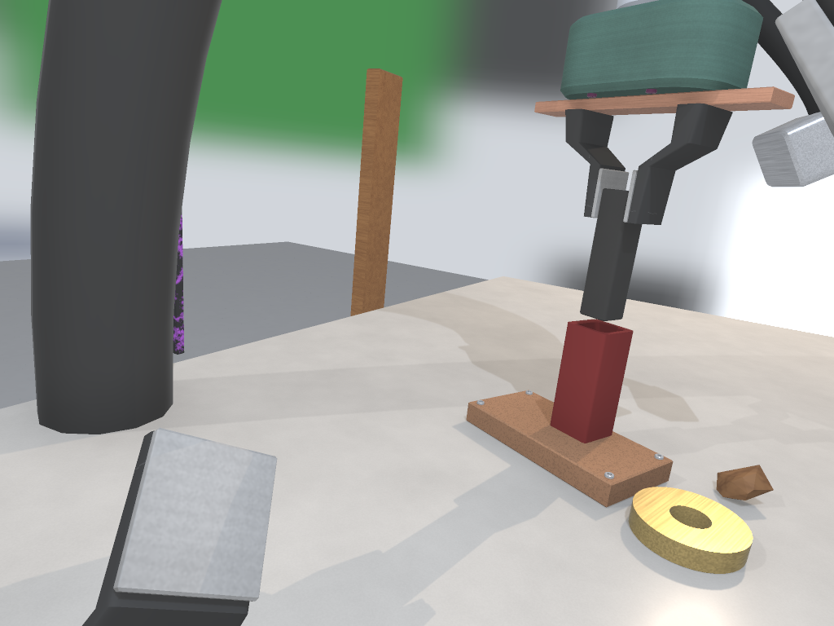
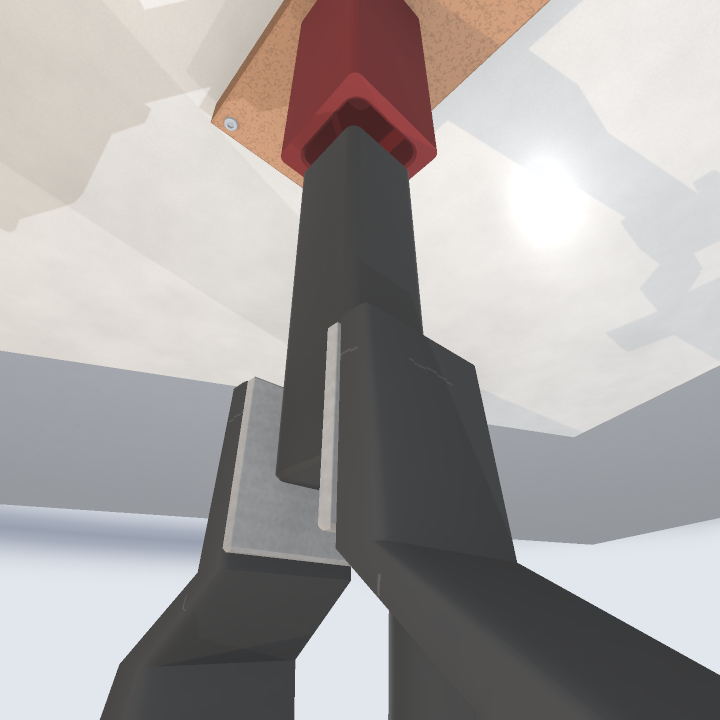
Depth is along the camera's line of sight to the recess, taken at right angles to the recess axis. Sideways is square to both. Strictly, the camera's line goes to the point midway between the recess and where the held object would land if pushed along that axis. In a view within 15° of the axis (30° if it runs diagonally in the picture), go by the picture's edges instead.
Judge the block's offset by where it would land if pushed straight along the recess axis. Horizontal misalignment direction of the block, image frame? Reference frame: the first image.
left
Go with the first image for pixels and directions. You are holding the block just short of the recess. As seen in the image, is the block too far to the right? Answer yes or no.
No
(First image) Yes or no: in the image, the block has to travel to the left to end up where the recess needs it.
No
